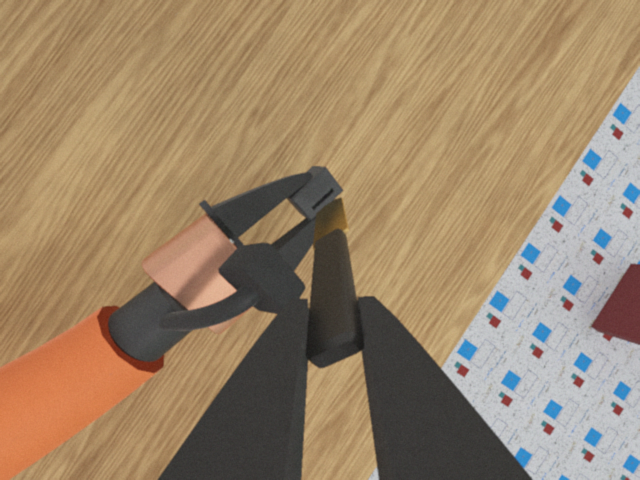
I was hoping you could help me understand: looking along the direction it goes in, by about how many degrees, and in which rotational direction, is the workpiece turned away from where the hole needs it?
3° clockwise
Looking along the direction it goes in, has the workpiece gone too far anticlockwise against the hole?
No
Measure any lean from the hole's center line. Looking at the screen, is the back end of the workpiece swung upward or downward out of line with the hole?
downward
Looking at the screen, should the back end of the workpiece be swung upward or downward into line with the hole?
upward
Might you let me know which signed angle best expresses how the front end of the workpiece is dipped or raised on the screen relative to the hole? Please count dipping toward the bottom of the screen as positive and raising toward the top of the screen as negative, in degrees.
-16°
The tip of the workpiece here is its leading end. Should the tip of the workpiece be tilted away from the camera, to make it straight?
No
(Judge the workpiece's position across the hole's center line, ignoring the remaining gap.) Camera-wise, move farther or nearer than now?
Farther
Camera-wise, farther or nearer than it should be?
Nearer
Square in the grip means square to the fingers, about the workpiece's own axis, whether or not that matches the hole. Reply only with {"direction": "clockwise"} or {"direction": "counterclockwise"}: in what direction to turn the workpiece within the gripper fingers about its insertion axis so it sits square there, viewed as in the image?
{"direction": "clockwise"}
